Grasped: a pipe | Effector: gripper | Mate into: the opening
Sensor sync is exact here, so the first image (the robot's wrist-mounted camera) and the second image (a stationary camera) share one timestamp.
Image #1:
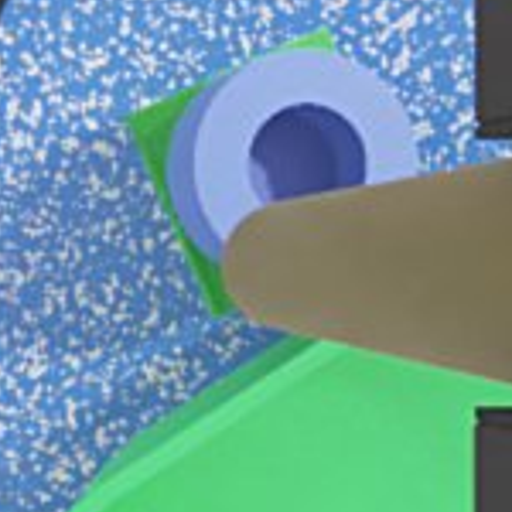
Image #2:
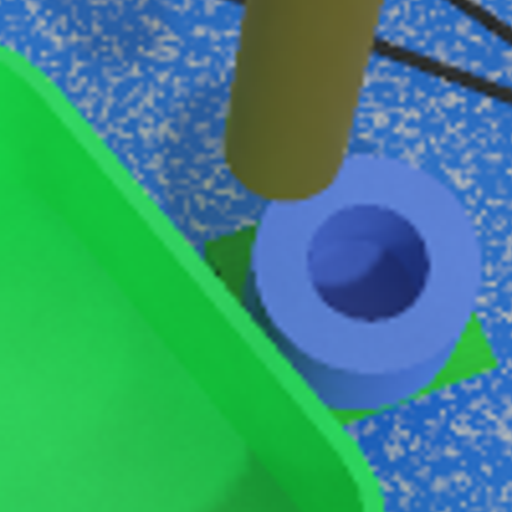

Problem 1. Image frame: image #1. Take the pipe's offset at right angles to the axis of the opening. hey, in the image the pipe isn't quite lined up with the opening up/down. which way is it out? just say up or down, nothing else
down
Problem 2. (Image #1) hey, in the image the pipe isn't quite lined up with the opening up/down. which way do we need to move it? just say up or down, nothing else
up
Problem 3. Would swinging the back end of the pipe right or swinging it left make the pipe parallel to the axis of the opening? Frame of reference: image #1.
right
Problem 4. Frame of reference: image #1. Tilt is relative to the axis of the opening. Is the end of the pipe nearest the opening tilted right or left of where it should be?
right
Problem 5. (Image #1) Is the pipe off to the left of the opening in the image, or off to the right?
It's off to the left.
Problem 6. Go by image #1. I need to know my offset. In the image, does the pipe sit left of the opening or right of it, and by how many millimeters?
Left of it, 7.8 mm
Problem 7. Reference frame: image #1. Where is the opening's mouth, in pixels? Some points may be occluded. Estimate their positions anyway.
(307, 164)
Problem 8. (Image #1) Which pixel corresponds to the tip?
(284, 265)
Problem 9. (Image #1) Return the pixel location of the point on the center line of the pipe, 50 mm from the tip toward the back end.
(366, 267)
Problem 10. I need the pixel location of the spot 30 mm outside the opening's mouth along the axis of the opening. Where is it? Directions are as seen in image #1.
(375, 151)
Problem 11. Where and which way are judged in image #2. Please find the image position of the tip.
(284, 146)
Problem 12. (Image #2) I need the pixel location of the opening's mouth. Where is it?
(368, 262)
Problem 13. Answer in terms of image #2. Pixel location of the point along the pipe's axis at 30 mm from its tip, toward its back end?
(306, 34)
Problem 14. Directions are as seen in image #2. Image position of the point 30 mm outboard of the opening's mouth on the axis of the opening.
(396, 187)
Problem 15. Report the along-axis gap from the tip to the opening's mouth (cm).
1.98 cm
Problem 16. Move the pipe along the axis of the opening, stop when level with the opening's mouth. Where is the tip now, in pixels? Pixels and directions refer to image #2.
(270, 198)
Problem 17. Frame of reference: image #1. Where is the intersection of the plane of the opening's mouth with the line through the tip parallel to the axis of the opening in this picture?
(247, 265)
